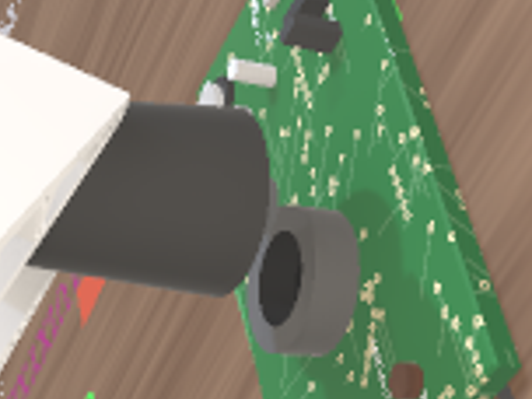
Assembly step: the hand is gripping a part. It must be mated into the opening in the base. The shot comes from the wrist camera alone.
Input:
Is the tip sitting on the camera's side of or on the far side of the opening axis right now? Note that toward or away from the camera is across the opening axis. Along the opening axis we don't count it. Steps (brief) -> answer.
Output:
Tip at (264, 206), opening at (279, 278)
Gap along the axis ≈ 5.4 mm
Pushed straight in, it lands at (302, 211)
Its miss has a component of 13.6 px towards the camera
Scale that way ≈ 3.29 px/mm
Offset = 13.6 / 3.29 = 4.1 mm
Answer: camera's side

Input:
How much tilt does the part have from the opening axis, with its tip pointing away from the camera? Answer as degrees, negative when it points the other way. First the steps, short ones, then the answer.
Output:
Tip at (264, 206)
20 mm back along its center line: (114, 189)
If it were straight, that would be at (113, 186)
The difference has a component of 1.9 px towards the camera
At about 2.76 px/mm, that's 1.9 / 2.76 = 0.7 mm
Its back end leans asin(0.7 / 20) = 2° that way, so its tip points away from the camera
Answer: +2
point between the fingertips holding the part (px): (26, 157)
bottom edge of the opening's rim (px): (273, 326)
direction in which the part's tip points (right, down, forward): [0.76, 0.11, 0.64]
